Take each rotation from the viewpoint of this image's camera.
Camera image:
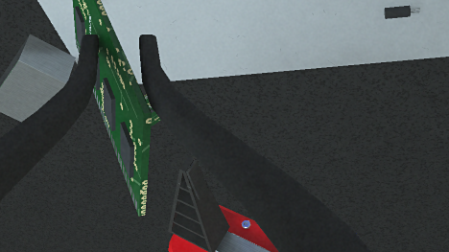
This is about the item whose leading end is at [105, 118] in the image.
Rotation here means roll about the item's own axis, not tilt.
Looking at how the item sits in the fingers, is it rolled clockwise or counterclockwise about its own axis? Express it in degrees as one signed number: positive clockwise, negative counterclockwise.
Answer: -17
